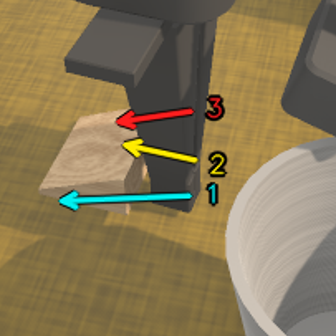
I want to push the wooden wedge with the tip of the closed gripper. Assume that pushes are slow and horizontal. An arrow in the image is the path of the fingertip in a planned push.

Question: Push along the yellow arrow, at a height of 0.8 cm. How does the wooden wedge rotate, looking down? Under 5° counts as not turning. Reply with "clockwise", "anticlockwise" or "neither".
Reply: anticlockwise
